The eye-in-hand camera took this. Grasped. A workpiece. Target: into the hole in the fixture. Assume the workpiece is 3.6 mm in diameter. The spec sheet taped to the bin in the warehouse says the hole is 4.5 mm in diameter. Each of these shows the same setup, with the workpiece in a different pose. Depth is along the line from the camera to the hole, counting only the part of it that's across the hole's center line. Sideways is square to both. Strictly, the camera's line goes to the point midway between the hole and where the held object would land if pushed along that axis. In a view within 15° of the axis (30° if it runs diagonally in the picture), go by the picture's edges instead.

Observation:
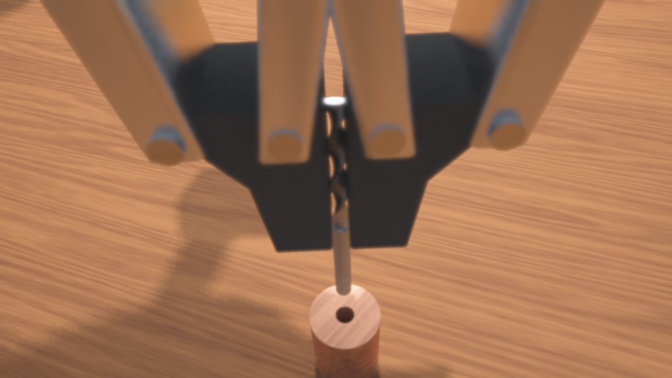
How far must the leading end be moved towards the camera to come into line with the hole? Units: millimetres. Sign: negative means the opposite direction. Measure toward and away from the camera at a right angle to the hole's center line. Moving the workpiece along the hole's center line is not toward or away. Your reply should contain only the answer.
0.0
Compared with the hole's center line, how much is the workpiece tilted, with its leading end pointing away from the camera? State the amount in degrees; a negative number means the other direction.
0.0
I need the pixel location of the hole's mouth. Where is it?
(344, 314)

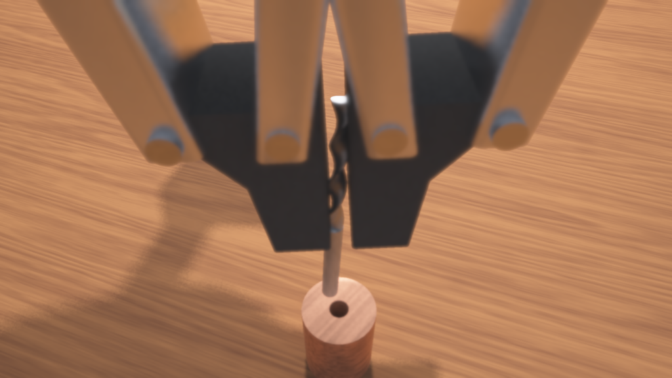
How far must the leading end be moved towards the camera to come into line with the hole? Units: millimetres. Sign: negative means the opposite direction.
+1.1
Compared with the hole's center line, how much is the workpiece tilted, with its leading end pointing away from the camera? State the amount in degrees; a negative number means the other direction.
-0.5
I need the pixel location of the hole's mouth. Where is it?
(339, 308)

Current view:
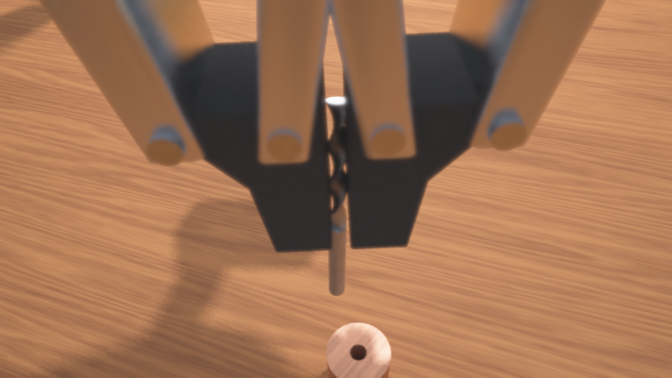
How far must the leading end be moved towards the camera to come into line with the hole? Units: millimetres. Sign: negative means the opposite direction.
+1.3
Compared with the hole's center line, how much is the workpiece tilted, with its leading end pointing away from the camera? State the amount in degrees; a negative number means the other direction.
-0.1
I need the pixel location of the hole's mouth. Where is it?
(358, 352)

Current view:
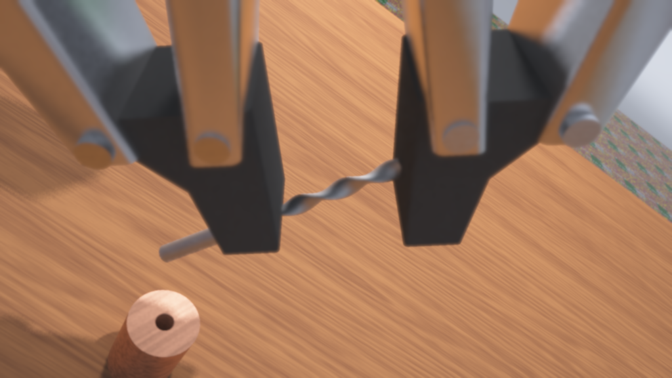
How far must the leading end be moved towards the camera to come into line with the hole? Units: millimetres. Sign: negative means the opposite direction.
-2.5
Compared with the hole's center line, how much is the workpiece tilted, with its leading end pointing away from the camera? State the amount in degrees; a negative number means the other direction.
-8.4
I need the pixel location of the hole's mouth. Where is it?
(164, 322)

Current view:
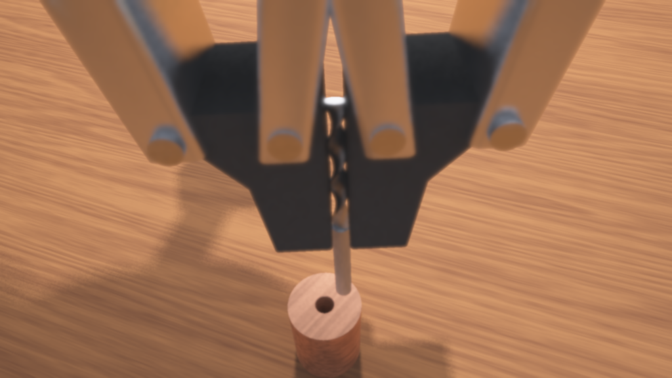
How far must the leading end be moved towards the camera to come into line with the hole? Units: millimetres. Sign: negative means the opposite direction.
+0.1
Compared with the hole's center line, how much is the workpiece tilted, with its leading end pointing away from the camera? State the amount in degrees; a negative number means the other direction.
-2.3
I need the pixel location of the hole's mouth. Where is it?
(324, 304)

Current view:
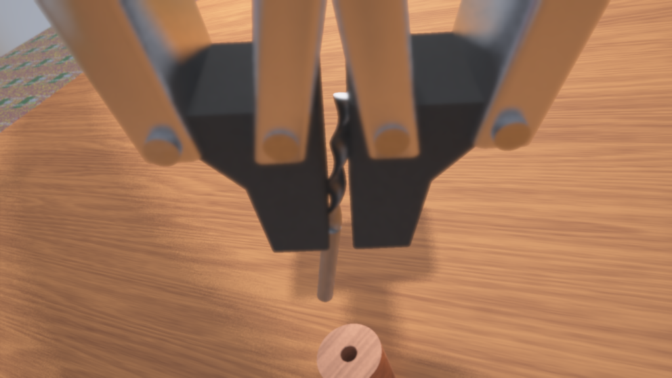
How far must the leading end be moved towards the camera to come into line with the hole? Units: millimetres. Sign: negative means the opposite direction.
-0.7
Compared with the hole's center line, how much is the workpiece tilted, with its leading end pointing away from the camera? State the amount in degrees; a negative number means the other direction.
+10.3
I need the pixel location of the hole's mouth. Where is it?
(348, 353)

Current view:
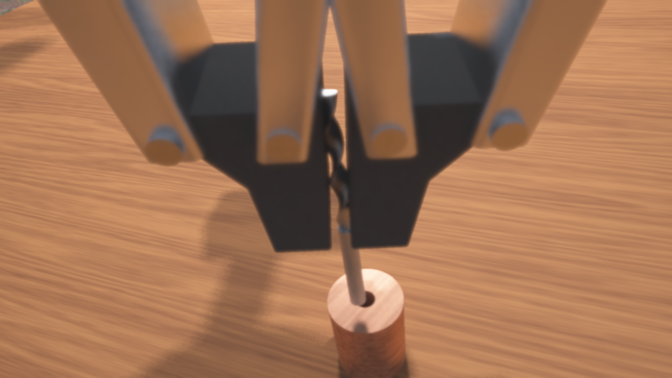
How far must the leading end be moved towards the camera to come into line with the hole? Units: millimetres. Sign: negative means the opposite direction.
-2.0
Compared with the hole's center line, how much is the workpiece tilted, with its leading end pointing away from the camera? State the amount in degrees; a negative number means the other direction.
-1.5
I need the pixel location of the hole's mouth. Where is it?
(365, 299)

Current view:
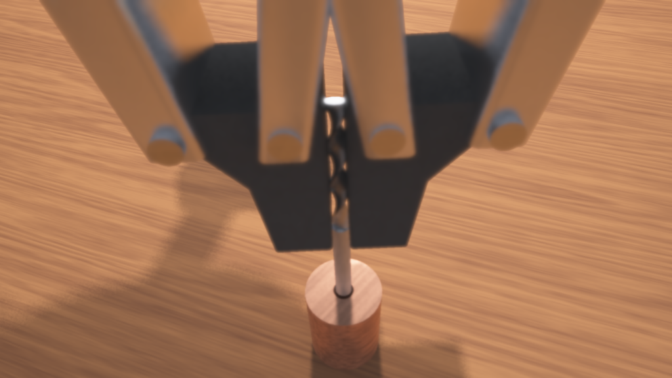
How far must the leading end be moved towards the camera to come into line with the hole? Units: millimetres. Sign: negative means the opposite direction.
0.0
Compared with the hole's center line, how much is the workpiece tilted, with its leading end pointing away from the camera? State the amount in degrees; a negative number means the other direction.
-0.4
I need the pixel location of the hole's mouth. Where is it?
(343, 290)
